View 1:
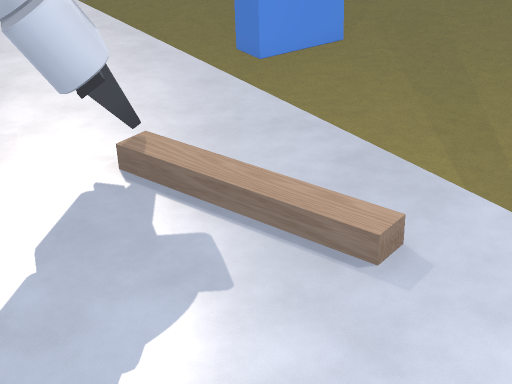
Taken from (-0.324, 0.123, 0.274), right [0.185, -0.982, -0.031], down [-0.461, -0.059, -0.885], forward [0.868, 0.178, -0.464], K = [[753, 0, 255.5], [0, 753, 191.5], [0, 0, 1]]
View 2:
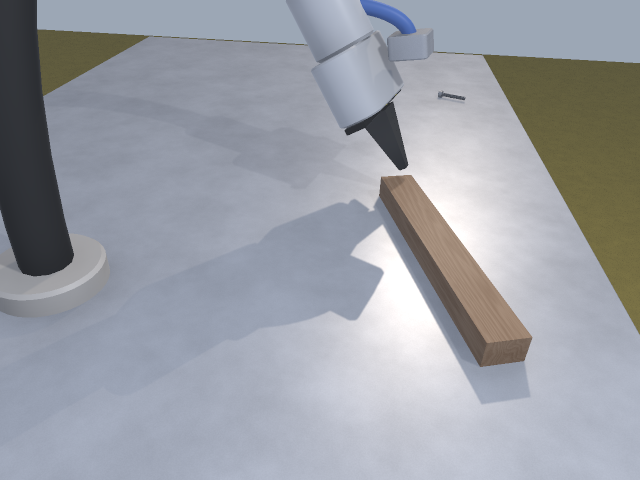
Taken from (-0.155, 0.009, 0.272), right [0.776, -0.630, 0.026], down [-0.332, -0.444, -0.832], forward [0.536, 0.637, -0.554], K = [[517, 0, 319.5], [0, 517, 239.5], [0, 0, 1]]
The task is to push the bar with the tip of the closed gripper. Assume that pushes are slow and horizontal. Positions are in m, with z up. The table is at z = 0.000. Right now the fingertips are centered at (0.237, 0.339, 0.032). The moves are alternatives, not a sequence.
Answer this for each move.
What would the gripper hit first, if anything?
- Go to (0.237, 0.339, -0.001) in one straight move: The bar
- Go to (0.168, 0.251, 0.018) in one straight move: The bar
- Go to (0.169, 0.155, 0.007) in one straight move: The bar
